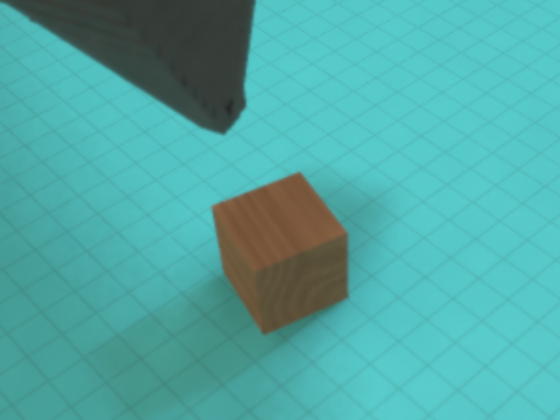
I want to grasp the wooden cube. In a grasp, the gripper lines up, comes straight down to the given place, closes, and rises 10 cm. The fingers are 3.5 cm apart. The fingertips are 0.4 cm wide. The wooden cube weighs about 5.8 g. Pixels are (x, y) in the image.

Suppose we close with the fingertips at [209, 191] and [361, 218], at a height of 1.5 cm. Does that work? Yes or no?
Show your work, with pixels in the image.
Way in: clear.
The fingers overlap it by 0.6 cm from their tips.
They meet a corner or a slope.
That's too steep for friction to hold.
Answer: No
